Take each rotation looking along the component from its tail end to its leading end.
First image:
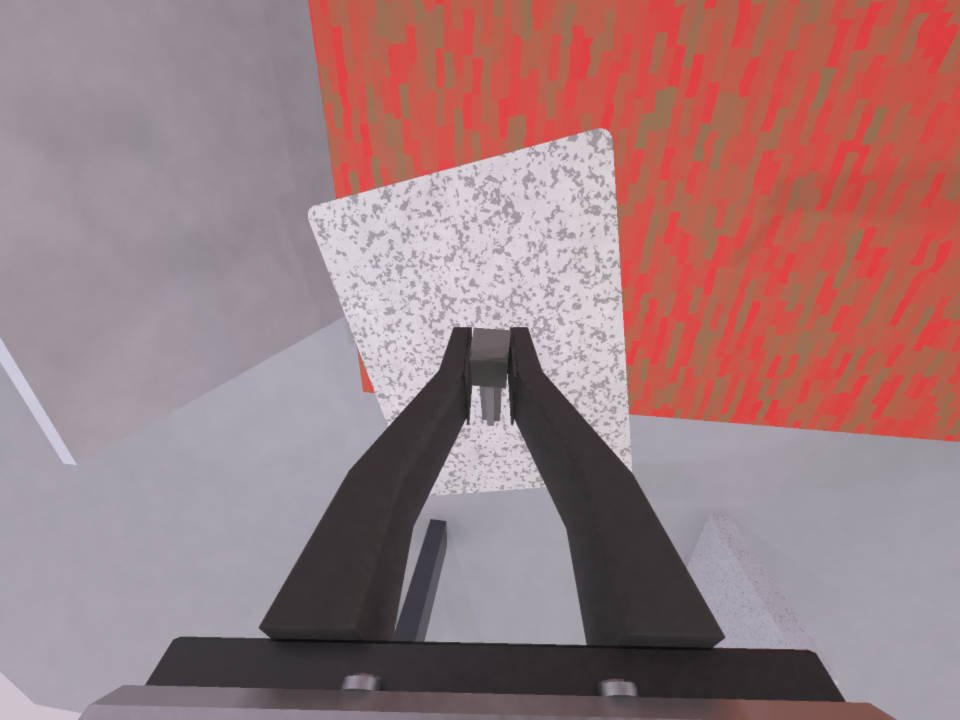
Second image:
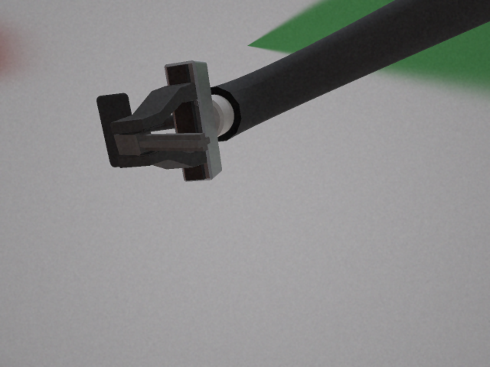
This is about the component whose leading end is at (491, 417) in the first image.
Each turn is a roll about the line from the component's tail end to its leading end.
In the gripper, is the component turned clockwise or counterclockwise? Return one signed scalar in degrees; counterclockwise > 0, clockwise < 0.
-6
